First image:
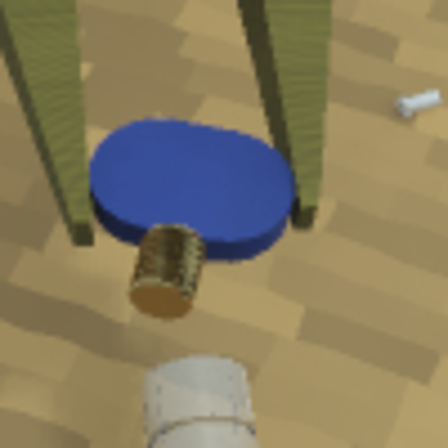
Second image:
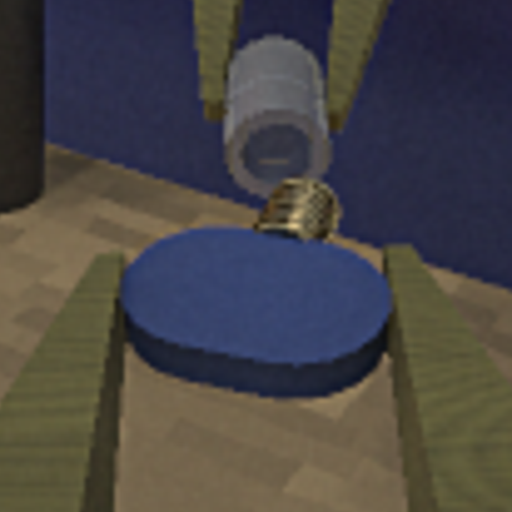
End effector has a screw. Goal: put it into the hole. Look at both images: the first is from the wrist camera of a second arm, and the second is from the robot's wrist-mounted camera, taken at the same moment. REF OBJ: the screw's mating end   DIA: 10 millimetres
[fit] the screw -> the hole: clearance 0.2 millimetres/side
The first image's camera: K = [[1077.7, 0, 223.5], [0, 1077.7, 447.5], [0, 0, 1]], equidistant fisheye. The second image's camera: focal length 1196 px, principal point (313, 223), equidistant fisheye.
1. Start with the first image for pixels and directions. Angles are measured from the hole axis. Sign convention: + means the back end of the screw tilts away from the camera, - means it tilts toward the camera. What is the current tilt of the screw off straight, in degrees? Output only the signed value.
+4
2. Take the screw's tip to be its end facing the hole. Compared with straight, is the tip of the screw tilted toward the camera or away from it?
The tip is tilted 4° toward the camera.
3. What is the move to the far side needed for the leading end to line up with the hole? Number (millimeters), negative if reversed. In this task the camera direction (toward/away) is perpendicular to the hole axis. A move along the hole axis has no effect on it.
0.5
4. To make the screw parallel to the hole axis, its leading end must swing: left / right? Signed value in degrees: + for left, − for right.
-18
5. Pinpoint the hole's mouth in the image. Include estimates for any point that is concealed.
(193, 381)
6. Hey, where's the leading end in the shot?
(159, 302)
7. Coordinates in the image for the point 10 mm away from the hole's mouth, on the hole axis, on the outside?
(185, 320)
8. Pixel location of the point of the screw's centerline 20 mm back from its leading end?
(187, 198)
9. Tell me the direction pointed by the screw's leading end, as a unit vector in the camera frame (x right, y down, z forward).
[-0.19, 0.88, -0.43]
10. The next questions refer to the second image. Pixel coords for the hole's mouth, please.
(277, 154)
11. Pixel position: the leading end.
(306, 205)
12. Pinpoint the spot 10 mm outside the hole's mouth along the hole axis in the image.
(279, 193)
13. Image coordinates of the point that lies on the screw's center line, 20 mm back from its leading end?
(260, 298)
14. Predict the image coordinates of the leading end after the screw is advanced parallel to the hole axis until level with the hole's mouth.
(302, 153)
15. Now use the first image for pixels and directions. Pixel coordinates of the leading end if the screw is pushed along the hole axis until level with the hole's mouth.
(169, 383)
